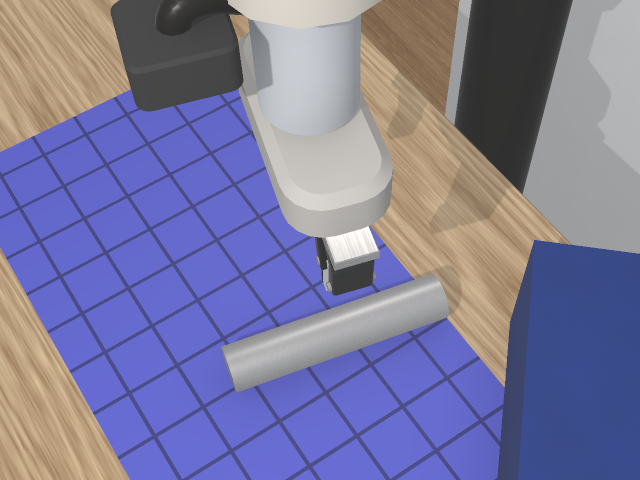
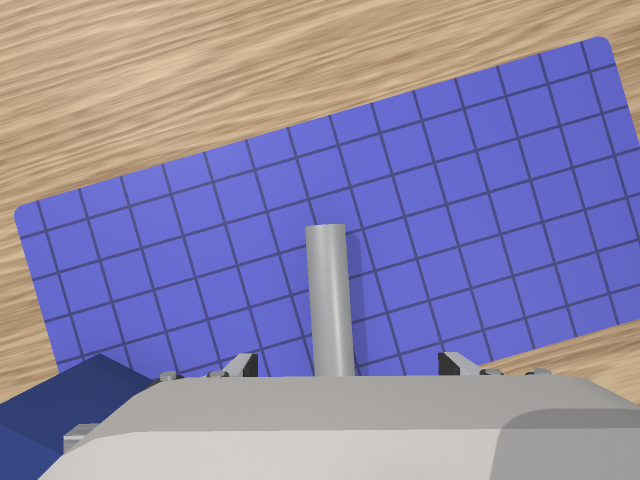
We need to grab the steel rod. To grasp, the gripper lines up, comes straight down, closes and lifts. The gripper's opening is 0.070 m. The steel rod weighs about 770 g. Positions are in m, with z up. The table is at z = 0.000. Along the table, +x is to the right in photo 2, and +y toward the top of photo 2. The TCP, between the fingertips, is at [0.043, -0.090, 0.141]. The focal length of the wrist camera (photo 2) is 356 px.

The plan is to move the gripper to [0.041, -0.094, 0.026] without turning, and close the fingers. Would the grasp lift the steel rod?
No.
